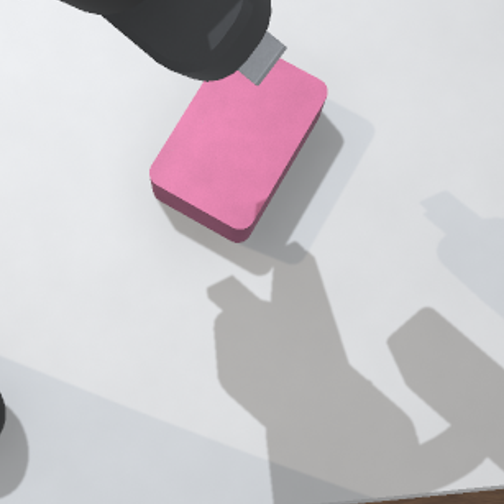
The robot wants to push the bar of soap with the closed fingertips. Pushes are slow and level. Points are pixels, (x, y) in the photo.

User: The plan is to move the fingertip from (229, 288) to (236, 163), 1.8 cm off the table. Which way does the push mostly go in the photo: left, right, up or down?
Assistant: up

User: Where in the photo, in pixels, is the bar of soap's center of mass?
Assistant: (238, 141)

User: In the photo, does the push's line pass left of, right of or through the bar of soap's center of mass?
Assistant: Through it

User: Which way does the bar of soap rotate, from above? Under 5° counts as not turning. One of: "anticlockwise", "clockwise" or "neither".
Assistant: neither
